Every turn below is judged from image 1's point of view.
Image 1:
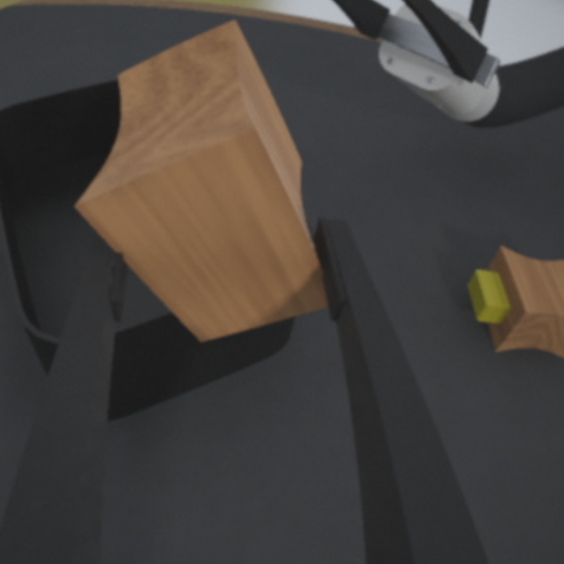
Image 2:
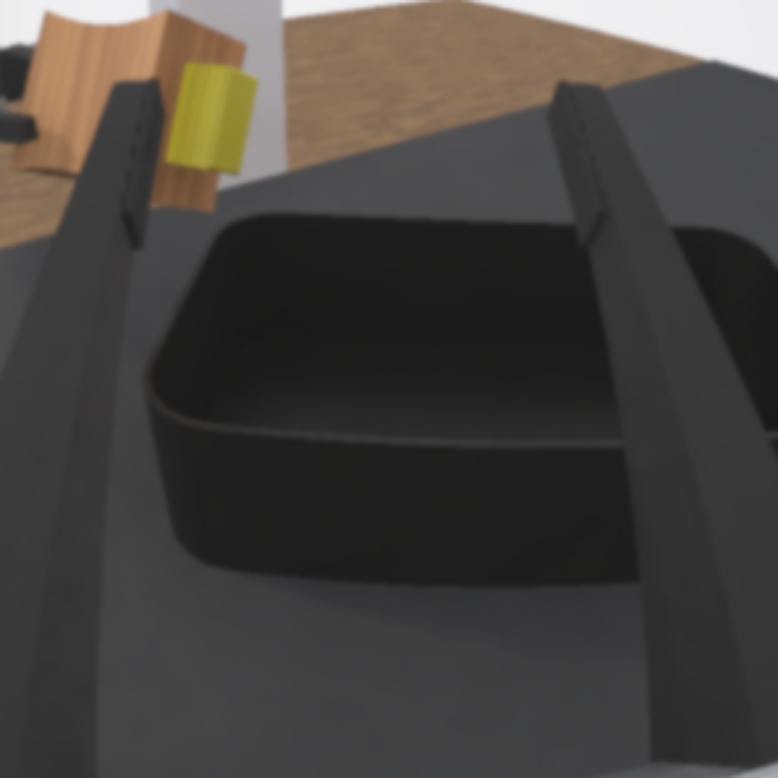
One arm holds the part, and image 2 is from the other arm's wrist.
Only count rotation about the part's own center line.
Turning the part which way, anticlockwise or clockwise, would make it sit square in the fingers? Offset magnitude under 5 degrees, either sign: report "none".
clockwise
